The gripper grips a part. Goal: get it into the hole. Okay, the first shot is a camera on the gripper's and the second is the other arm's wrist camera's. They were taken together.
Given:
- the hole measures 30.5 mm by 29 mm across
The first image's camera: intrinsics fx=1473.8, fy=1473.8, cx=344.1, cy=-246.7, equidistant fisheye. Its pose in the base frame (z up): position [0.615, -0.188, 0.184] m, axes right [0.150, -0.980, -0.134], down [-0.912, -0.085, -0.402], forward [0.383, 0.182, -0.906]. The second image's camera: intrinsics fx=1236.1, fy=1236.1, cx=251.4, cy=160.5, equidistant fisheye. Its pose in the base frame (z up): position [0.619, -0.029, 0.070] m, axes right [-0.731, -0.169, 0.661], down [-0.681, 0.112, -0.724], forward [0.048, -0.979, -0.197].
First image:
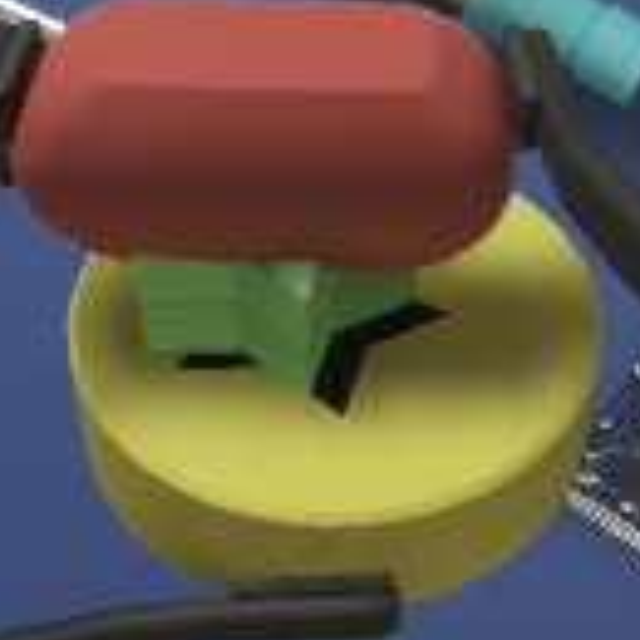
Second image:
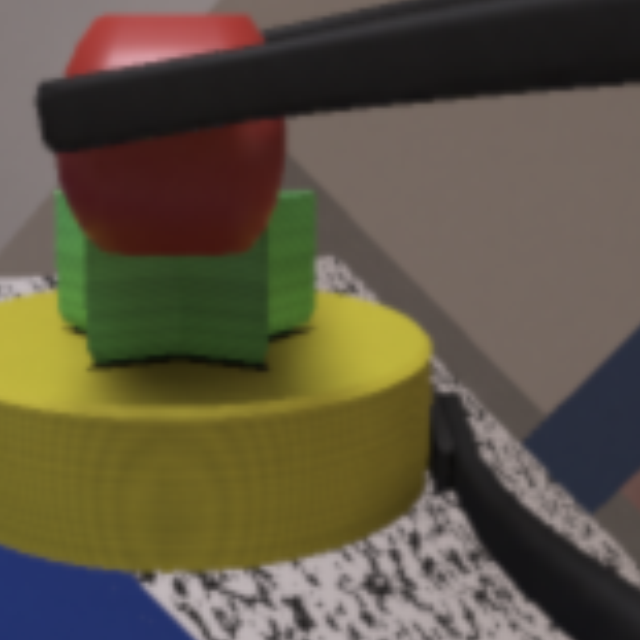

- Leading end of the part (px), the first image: (272,300)
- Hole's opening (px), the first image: (302,311)
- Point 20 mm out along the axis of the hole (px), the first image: (299,174)
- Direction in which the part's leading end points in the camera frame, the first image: [0.00, 0.91, 0.41]
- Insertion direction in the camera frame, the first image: [0.00, 0.91, 0.42]
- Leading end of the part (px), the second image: (183,333)
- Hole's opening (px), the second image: (184,339)
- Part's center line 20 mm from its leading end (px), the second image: (181,152)
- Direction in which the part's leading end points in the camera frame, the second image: [0.00, 0.99, 0.12]
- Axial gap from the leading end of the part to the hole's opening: 1.7 mm
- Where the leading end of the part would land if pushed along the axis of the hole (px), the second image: (183,347)
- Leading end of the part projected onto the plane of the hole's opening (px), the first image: (272,310)
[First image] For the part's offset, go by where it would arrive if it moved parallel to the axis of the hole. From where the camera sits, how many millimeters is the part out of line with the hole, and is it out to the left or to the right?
3.3 mm, to the left
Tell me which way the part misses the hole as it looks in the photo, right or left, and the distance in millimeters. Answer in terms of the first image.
Left, 3.3 millimeters
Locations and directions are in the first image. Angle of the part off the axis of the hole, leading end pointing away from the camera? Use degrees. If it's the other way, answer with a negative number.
0
